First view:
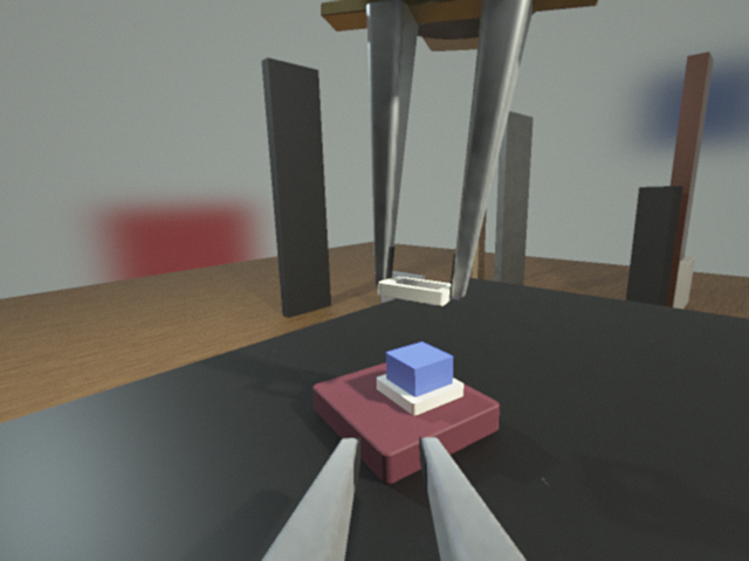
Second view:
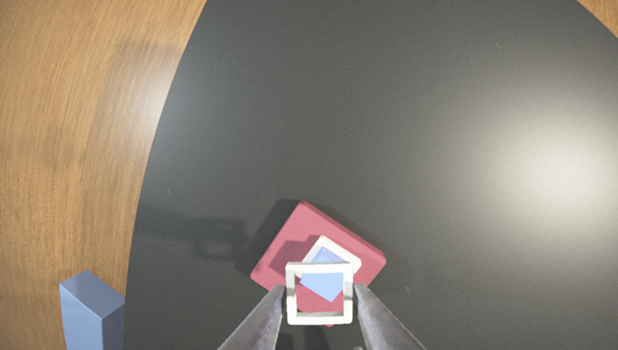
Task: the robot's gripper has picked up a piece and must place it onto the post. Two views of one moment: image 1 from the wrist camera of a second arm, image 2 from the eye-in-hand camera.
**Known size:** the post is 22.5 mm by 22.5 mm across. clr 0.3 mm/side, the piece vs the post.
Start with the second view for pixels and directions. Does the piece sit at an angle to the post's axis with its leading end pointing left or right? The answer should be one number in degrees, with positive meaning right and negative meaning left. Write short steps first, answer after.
Leading end at [319, 291]
10 mm back along its center line: [319, 299]
If it were straight, that would be at [317, 301]
The difference has a component of 1.6 px right
At about 2.23 px/mm, that's 1.6 / 2.23 = 0.7 mm
Its rear end leans asin(0.7 / 10) = 4° that way, so its leading end points left
Answer: -4

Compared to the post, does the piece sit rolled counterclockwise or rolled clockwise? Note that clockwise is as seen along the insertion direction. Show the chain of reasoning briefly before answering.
Across its leading end, its midline runs from [288, 291] to [350, 290]
Matched to the post, that would run from [293, 274] to [344, 306]
So it's rolled about 35° counterclockwise
Answer: Counterclockwise

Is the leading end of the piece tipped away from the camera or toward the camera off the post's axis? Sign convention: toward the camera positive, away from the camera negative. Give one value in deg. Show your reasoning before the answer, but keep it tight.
If it were straight, the piece would be seen about 29° from end-on
It's seen about 21° from end-on
Its rear end leans 29 - 21 = 8° toward the camera, so its leading end points away from the camera
Answer: -8

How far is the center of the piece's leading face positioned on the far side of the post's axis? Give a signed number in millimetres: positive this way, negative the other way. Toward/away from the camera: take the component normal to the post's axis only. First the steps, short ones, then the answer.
The second view: leading end at [319, 291], post at [326, 278]
The first view: leading end at [417, 296], post at [418, 354]
Let g be the gap along the axis, d the offset away from the second view's camera, and s the offset to the right in the second view
s ≈ -3.0 mm
In the second view it looks 6.4 mm out along the axis: 0.44 g + 0.9 d + 0.02 s = 6.4
In the first view it looks 27.2 mm out along the axis: 0.92 g - 0.37 d - 0.15 s = 27.2
Solving: g = 26.7 mm, d = -5.9 mm
Answer: -5.9
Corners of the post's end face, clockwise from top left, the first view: [385, 352], [422, 341], [453, 356], [415, 369]
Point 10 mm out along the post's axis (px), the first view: [418, 334]
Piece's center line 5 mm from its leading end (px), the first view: [419, 285]
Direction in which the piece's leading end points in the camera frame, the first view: [-0.10, 0.99, 0.14]
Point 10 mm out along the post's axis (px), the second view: [325, 286]
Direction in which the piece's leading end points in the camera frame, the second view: [0.02, 0.03, 1.00]
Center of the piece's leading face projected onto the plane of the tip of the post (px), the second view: [322, 269]
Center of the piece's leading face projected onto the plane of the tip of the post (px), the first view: [418, 348]
